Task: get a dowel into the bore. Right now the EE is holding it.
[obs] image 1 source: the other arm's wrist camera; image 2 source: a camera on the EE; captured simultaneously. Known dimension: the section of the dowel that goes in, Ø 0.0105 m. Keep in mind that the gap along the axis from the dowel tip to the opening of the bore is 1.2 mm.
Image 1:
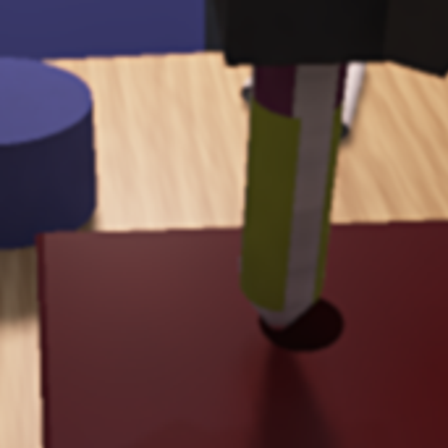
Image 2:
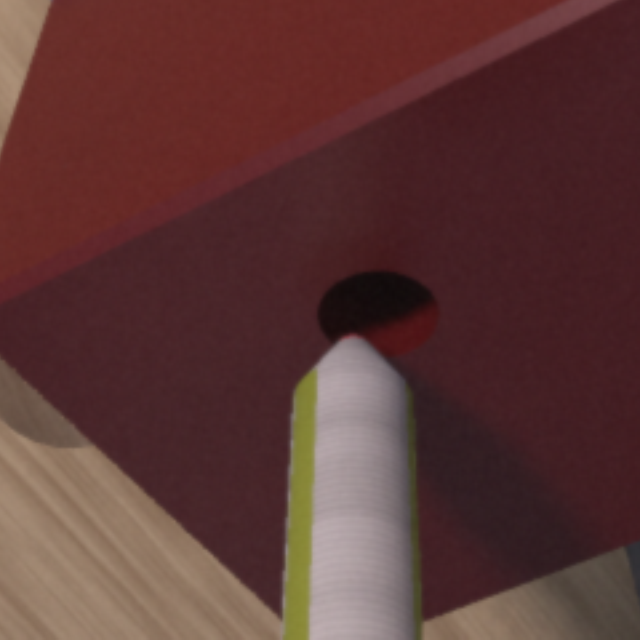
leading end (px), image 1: (277, 321)
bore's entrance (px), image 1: (301, 322)
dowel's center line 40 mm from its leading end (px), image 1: (303, 28)
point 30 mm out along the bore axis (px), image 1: (322, 117)
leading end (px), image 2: (353, 345)
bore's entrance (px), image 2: (378, 315)
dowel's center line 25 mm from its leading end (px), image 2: (352, 607)
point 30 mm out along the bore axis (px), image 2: (382, 637)
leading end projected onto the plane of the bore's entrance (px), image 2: (353, 335)
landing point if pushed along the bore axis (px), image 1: (277, 328)

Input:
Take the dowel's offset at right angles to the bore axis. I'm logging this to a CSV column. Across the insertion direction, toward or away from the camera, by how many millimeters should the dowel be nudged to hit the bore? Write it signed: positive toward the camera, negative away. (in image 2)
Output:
2.5

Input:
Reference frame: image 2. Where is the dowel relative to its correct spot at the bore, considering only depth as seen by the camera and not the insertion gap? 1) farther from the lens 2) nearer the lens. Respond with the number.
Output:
1

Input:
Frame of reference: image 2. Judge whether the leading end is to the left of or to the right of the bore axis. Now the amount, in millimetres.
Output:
left, 2.3 mm

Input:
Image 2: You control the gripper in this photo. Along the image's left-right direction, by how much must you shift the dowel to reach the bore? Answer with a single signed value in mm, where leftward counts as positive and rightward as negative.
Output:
-2.3 mm
